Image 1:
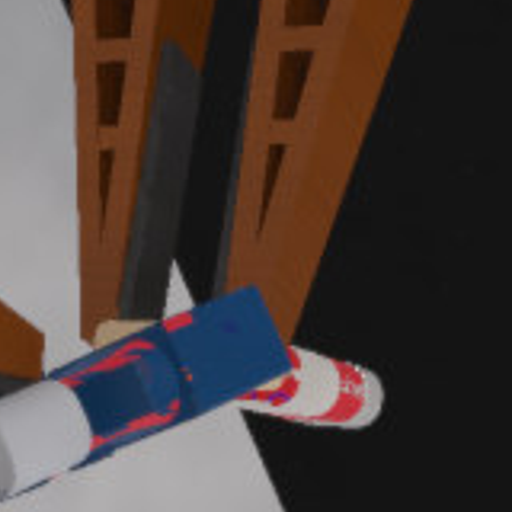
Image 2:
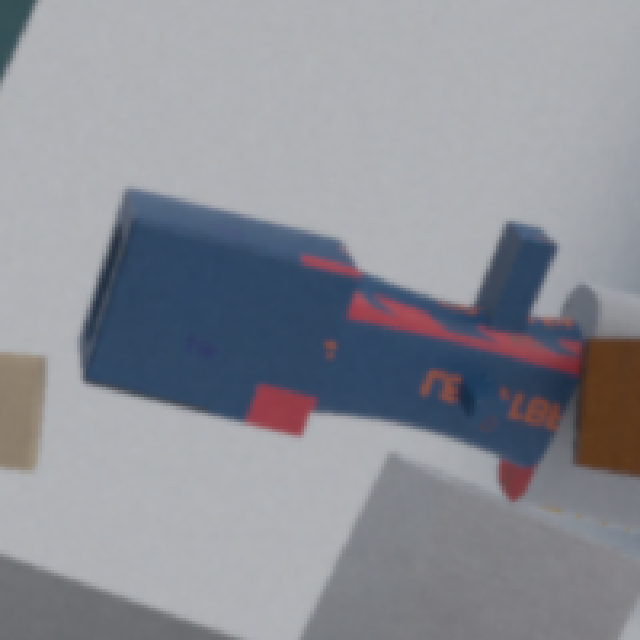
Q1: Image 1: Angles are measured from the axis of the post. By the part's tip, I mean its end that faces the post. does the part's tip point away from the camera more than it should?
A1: no
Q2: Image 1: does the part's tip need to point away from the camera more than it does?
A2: yes
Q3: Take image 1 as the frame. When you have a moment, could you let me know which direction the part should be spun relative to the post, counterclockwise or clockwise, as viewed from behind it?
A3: Clockwise
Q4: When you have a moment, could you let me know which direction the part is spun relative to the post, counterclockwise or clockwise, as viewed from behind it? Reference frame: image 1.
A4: Counterclockwise
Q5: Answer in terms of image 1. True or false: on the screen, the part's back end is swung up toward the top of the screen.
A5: False
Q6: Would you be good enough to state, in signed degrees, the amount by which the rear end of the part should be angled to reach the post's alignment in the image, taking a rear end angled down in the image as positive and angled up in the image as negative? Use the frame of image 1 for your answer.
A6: -21°
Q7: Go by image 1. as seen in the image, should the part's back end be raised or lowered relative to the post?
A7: it should be raised.
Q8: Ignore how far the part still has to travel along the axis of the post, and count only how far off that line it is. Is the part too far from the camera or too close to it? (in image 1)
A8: Too close to the camera, by 11.1 mm.
